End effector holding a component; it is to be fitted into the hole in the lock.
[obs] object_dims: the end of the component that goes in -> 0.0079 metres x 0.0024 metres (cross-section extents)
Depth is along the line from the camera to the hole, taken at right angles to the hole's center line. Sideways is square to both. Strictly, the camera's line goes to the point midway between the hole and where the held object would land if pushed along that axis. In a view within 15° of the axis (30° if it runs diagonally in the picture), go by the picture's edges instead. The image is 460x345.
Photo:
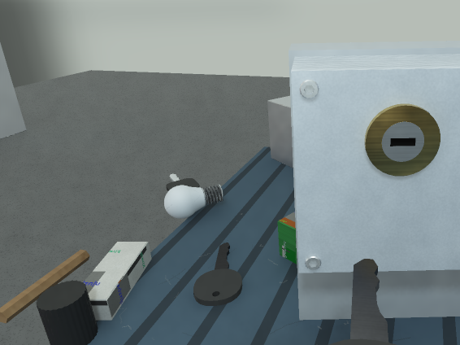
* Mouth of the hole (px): (402, 142)
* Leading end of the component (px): (368, 262)
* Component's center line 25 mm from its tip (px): (369, 335)
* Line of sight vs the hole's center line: 24°
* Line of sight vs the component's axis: 37°
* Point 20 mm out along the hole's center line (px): (418, 166)
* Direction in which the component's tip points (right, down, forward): [0.11, -0.37, 0.92]
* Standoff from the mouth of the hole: 33 mm
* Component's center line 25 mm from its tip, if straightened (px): (384, 336)
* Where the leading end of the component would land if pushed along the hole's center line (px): (355, 203)
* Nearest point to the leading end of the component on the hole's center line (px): (431, 187)
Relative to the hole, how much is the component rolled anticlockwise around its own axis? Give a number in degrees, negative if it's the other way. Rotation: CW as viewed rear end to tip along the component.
-1
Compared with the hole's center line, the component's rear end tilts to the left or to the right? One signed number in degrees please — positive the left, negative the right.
7
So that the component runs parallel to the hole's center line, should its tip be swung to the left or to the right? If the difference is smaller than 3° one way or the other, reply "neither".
Left
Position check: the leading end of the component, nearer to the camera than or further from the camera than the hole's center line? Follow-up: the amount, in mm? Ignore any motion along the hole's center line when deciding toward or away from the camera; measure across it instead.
Further, 15 mm
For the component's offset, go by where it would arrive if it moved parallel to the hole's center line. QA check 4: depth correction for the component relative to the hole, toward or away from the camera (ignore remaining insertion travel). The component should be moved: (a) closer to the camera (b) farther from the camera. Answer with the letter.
a
